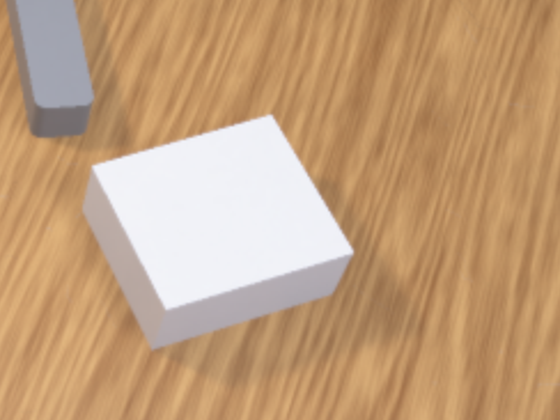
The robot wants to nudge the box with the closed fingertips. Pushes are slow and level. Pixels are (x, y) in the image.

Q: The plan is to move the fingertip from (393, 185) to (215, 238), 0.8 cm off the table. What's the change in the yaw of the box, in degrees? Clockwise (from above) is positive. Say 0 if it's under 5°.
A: 0
